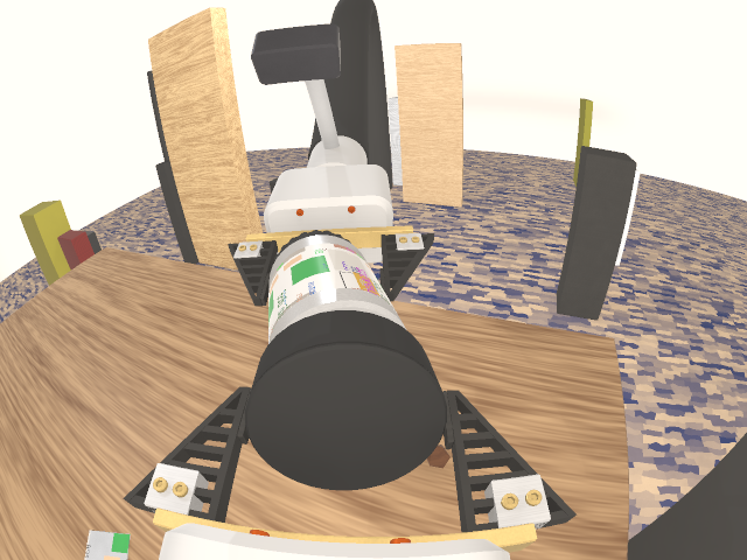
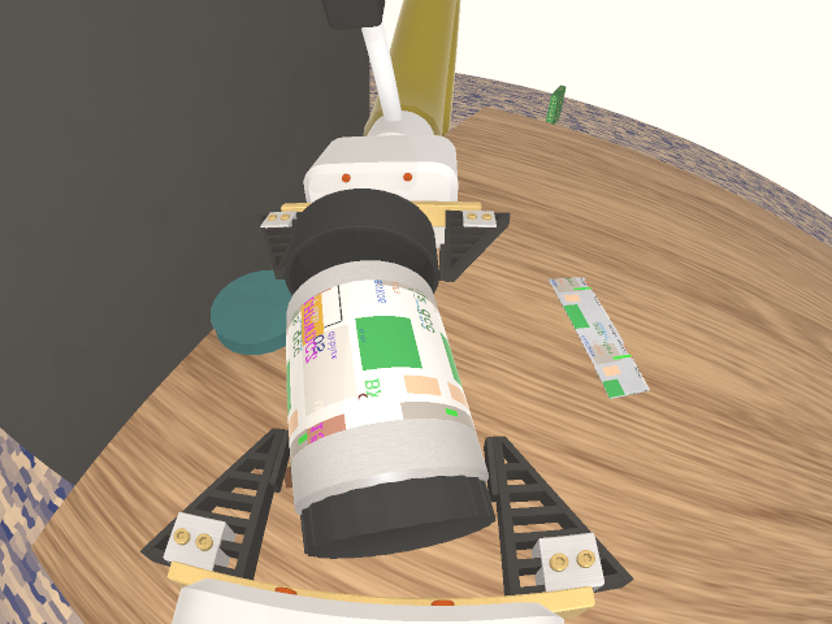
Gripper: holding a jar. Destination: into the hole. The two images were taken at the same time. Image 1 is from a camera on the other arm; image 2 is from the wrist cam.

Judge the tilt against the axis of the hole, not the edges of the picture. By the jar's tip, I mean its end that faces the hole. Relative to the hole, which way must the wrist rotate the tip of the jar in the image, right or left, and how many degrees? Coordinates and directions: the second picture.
Right, 7 degrees
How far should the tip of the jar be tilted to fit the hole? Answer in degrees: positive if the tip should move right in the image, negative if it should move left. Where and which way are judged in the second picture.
+7°
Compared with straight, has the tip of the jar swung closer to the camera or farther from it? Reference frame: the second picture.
farther
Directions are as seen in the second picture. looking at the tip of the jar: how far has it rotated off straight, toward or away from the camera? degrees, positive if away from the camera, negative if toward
+7°
